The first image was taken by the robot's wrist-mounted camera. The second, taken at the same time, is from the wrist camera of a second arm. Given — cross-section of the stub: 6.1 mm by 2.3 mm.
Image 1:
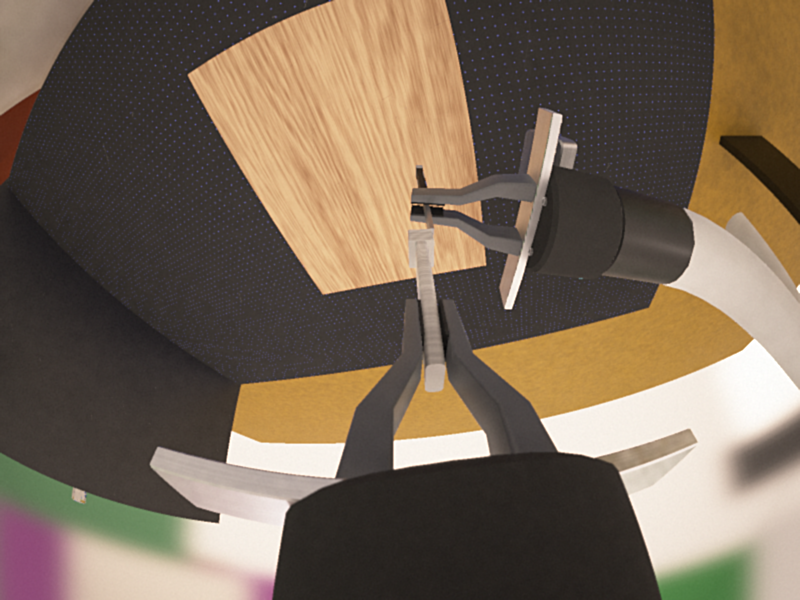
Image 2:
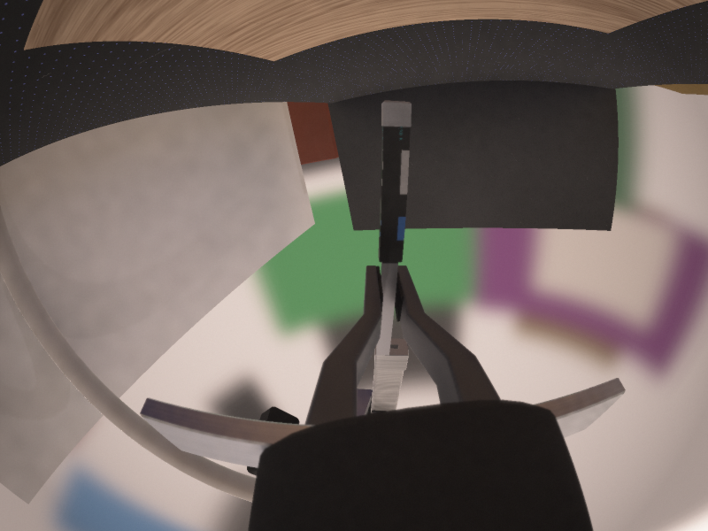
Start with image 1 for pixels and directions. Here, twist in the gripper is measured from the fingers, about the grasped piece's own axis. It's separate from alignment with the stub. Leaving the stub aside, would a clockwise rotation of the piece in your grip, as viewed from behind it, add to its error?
No

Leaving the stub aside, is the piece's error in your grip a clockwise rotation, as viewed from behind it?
No

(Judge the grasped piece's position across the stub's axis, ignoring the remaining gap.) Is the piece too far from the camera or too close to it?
Too far from the camera, by 4 mm.

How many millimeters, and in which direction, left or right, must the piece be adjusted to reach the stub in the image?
6 mm, right

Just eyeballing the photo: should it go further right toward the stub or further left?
It should go further right.

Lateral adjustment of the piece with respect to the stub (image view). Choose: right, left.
Right

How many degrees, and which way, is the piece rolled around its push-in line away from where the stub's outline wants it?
4° counterclockwise.
